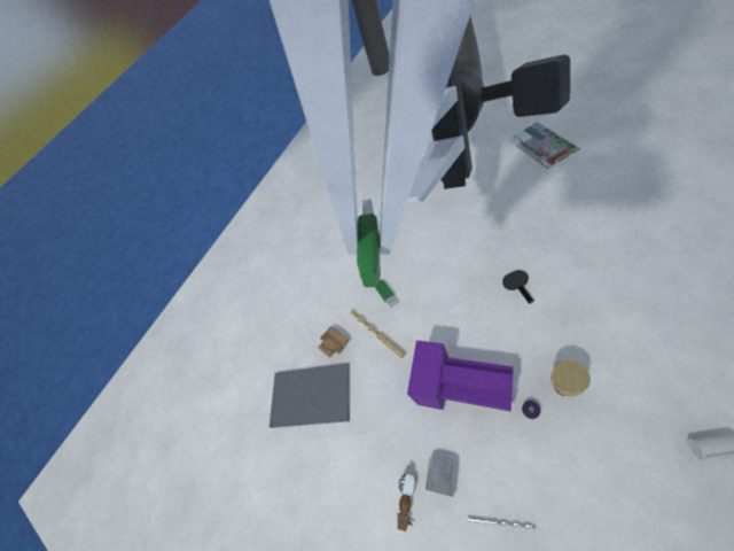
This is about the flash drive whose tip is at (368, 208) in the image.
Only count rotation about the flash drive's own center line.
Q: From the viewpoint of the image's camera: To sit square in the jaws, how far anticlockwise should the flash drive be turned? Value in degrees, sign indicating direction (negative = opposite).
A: -7
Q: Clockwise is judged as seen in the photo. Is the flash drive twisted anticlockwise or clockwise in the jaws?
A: anticlockwise
